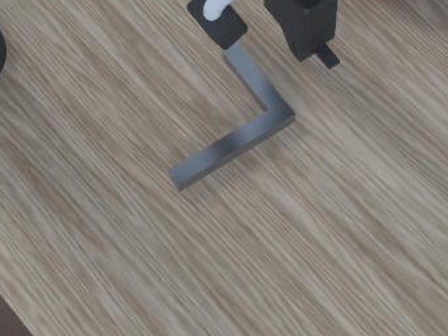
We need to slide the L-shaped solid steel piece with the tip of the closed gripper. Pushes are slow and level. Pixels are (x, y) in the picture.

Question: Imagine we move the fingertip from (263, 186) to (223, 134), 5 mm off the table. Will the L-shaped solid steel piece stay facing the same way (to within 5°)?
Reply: No
